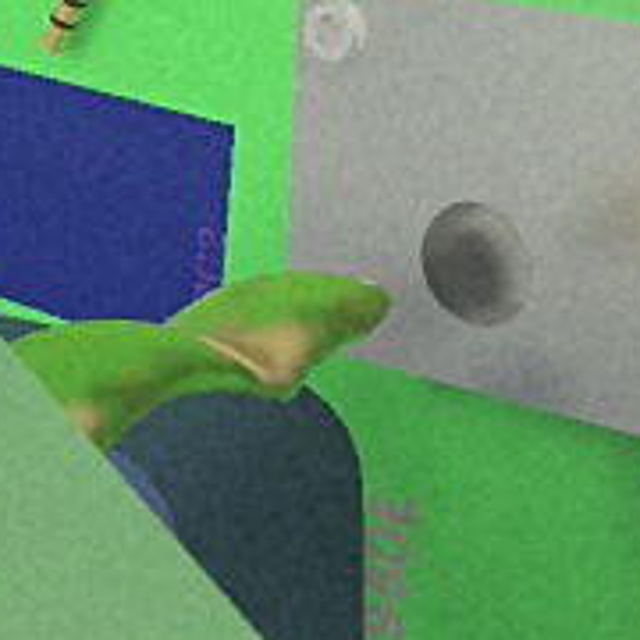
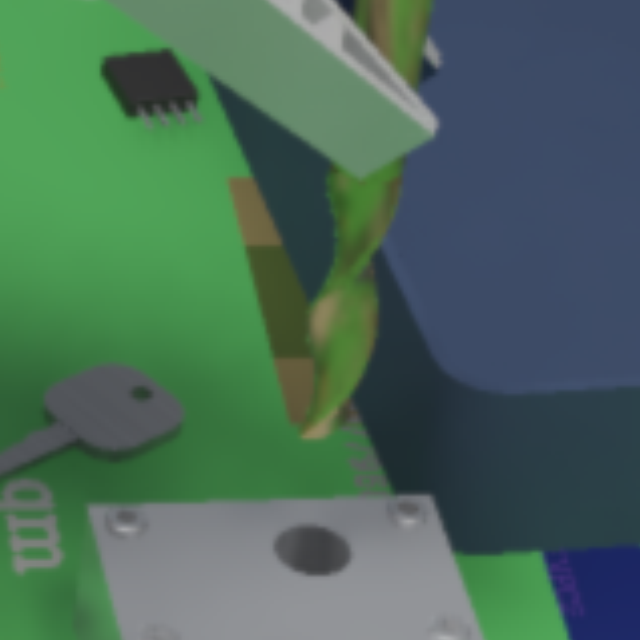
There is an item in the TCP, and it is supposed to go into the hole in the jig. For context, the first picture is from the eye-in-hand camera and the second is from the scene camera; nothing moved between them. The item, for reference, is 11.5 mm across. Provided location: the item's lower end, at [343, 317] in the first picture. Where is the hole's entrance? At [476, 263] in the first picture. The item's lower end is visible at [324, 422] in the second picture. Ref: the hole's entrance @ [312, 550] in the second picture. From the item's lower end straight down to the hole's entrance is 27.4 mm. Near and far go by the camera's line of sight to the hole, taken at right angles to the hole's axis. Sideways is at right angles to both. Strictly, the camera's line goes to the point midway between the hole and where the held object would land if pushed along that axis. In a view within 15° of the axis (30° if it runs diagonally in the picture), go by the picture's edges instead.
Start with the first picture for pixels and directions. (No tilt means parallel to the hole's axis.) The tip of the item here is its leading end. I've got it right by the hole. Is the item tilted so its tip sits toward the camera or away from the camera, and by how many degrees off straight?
Tip away from the camera, 1.7°
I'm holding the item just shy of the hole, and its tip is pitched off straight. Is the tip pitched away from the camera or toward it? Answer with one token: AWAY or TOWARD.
AWAY
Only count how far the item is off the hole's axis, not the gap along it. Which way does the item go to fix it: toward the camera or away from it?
Away from the camera, 1 mm.
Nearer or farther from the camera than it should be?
nearer
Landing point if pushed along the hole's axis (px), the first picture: [489, 265]
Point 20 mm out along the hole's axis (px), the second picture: [328, 457]
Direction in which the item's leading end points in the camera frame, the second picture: [-0.02, 0.78, 0.63]
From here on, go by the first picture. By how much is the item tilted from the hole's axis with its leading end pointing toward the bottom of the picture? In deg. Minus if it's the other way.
+1.6
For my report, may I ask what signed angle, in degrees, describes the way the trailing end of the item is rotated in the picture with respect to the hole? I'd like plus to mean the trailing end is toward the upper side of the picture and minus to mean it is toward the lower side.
+1.6°
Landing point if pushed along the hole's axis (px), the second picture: [303, 551]
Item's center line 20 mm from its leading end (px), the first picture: [221, 352]
